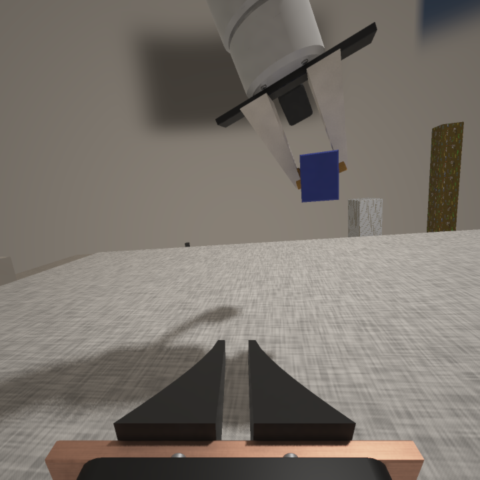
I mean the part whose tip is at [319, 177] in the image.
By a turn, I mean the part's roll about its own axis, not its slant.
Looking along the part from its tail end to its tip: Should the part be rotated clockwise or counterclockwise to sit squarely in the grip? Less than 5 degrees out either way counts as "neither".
clockwise

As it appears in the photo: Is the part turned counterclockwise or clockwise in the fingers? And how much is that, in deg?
clockwise, 17 degrees

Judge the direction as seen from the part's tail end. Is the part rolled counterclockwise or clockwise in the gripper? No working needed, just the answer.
counterclockwise
